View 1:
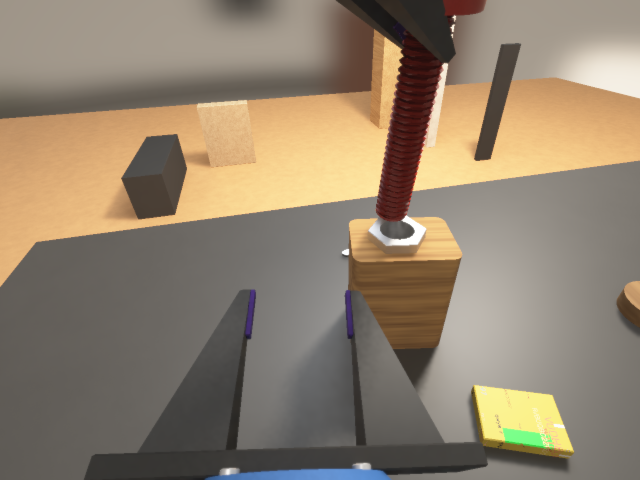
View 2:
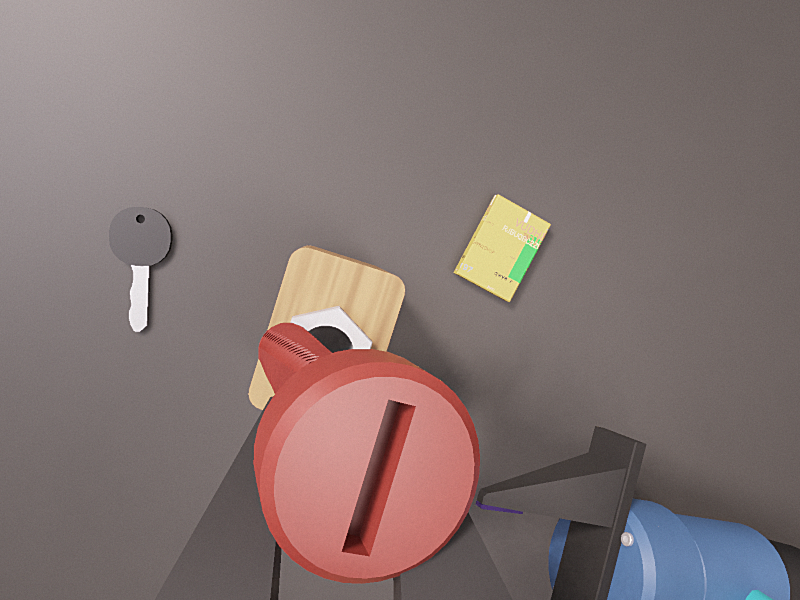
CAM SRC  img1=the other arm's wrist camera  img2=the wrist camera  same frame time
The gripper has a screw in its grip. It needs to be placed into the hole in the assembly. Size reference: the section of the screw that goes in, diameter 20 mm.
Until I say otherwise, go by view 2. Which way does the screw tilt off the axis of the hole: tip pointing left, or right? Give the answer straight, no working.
Left
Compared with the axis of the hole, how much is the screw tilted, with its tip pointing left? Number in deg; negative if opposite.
10
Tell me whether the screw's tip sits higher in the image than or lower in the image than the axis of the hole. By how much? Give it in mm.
Higher, 2.5 mm
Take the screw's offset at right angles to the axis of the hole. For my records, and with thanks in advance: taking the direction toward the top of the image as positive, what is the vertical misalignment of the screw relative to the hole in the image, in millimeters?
+2.5 mm
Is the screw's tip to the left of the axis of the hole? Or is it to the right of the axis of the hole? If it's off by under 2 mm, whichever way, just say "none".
Left
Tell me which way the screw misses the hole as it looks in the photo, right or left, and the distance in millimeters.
Left, 13.5 millimeters
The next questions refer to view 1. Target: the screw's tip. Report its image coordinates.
x=391, y=211
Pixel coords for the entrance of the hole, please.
x=397, y=229
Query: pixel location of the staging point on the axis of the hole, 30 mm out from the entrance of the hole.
x=402, y=183
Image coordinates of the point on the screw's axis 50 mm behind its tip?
x=406, y=137
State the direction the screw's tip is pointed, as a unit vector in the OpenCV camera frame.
[-0.04, 0.71, 0.71]
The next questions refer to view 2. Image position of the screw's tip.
x=286, y=349
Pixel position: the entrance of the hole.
x=325, y=353
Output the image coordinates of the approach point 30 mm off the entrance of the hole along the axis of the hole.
x=326, y=371
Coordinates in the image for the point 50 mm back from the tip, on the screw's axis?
x=309, y=381
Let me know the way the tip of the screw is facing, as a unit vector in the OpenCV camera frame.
[-0.30, -0.10, 0.95]
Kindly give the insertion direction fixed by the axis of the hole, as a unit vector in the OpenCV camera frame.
[-0.13, -0.10, 0.99]
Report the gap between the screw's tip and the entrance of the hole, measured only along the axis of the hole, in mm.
4.0 mm
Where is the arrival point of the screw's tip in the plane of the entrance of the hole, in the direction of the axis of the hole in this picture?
x=286, y=347
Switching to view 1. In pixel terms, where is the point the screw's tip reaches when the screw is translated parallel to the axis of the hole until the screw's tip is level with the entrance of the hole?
x=390, y=217
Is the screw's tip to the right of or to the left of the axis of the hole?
Left
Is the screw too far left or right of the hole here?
left
